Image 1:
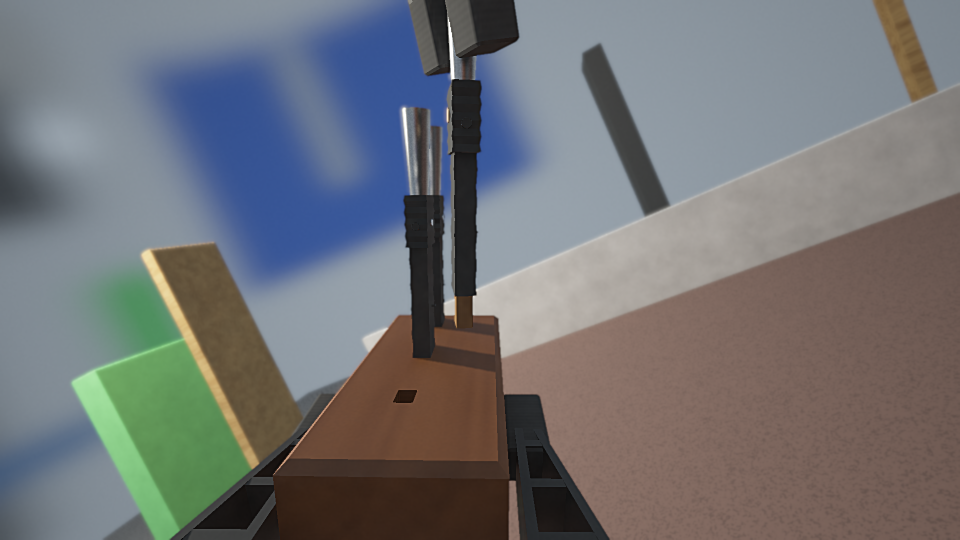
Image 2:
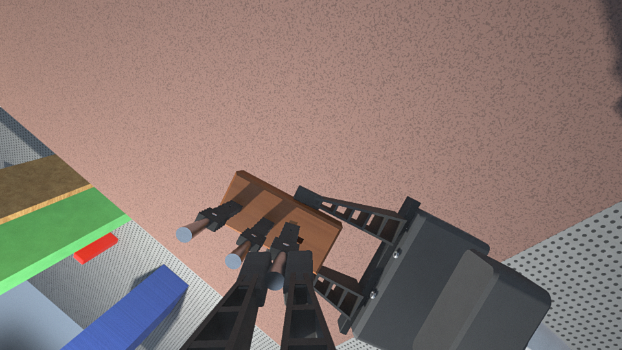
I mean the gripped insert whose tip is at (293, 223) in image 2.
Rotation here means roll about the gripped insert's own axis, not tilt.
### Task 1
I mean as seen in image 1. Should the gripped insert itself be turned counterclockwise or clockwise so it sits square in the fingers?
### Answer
counterclockwise
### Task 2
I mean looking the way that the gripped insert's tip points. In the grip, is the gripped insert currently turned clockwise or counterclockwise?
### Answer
clockwise
